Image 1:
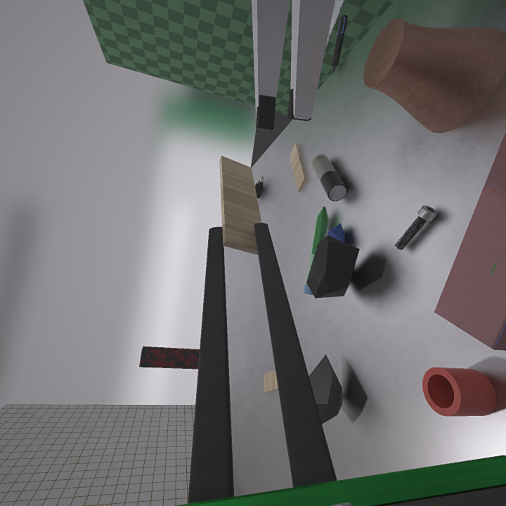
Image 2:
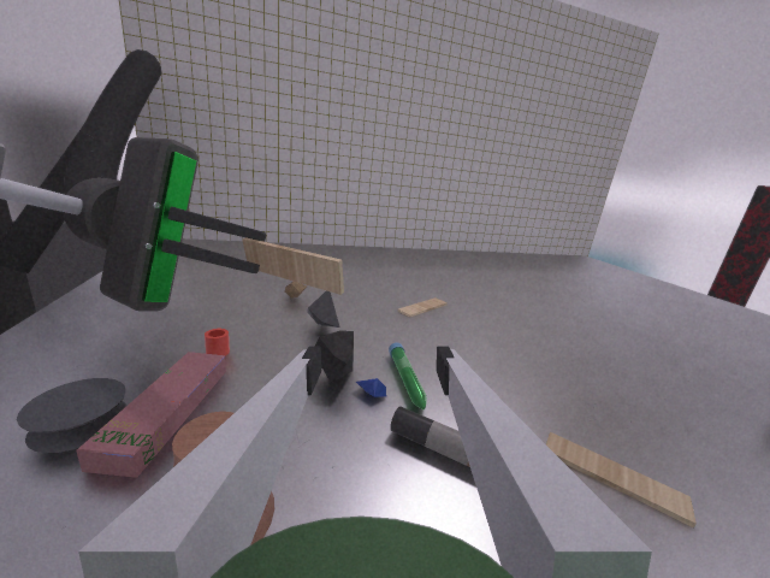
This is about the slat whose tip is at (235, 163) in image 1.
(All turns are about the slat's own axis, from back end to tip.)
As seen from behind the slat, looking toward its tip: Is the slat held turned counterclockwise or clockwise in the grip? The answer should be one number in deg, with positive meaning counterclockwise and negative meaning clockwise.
-28.1
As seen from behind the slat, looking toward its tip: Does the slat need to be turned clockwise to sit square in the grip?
no
